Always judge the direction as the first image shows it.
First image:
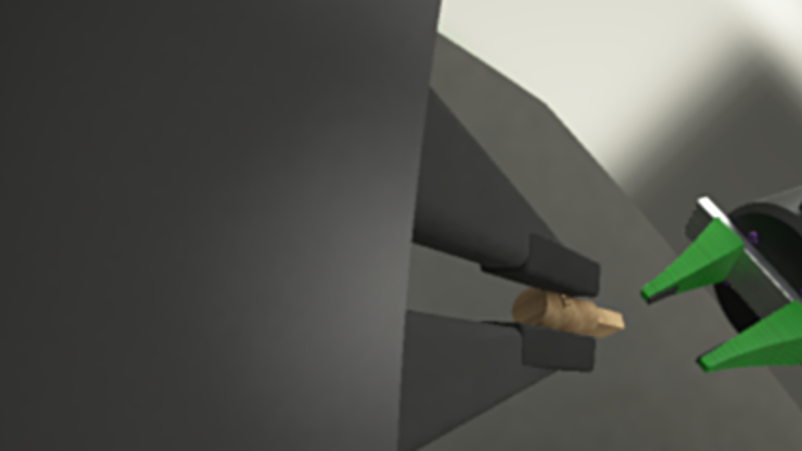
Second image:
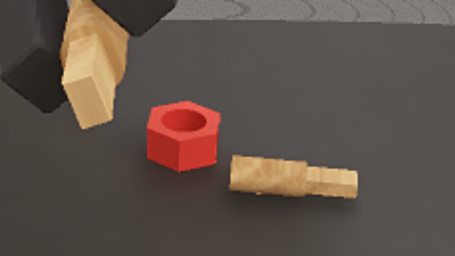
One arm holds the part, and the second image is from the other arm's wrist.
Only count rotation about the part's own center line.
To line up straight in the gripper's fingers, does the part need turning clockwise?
yes
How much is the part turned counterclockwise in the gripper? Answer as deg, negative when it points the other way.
23
